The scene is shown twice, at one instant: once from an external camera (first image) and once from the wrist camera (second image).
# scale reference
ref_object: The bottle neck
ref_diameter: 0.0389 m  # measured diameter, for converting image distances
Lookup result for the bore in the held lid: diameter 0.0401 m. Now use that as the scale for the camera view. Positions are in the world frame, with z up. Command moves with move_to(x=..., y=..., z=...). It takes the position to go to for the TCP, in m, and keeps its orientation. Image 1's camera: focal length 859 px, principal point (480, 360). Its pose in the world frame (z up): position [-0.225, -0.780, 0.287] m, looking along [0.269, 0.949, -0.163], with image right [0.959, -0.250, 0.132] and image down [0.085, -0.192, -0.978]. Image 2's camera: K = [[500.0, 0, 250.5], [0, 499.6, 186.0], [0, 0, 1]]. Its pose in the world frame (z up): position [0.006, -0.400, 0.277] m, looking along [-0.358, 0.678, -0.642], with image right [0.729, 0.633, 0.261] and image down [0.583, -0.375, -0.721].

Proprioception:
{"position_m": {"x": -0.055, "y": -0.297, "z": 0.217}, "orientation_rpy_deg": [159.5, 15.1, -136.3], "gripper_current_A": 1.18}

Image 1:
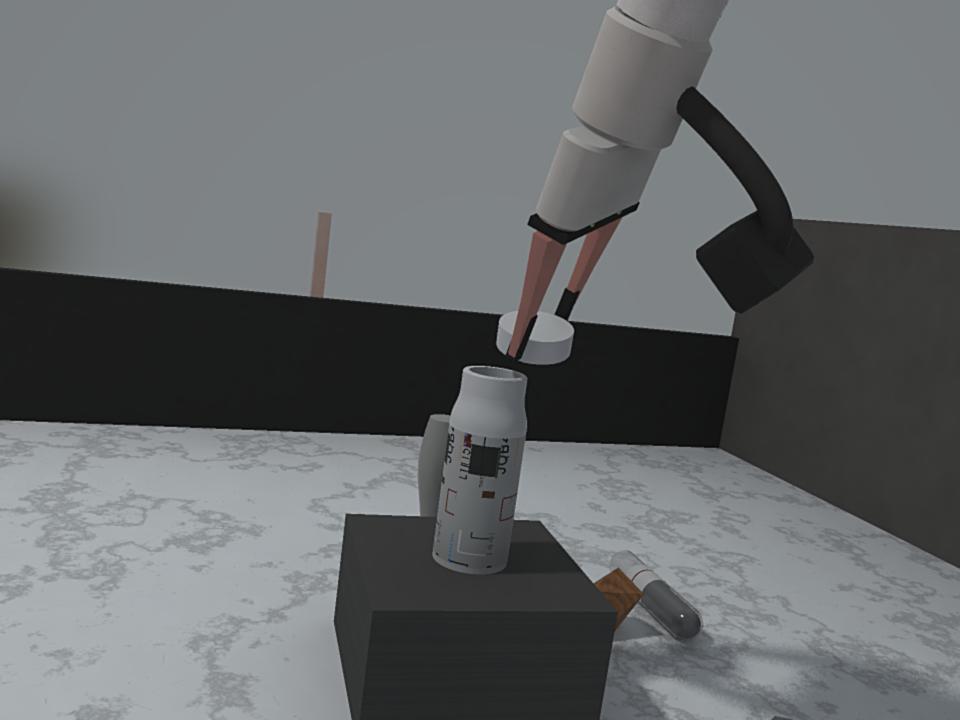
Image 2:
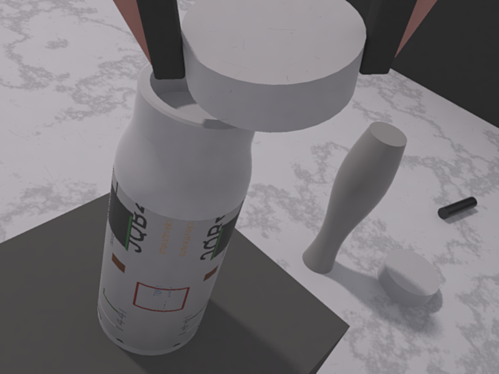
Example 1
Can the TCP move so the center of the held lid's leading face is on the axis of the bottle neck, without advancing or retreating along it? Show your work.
Now at {"x": -0.055, "y": -0.297, "z": 0.217}
Move by {"x": -0.021, "y": 0.000, "z": 0.000}
x: -0.055 - 0.021 = -0.076
y: -0.297 + 0.000 = -0.297
z: 0.217 + 0.000 = 0.217
=> move_to(x=-0.076, y=-0.297, z=0.217)
